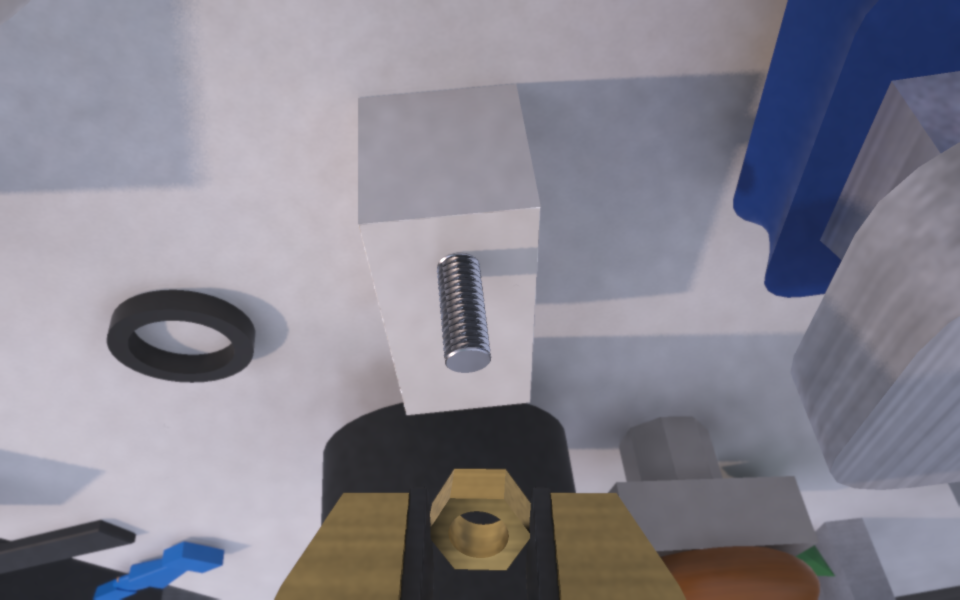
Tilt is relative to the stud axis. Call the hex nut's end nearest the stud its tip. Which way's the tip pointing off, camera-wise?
Away from the camera.

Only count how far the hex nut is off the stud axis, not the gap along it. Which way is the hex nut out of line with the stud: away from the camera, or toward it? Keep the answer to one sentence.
It is out of line away from the camera.

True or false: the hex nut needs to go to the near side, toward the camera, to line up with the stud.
True

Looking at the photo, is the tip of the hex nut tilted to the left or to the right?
To the right.
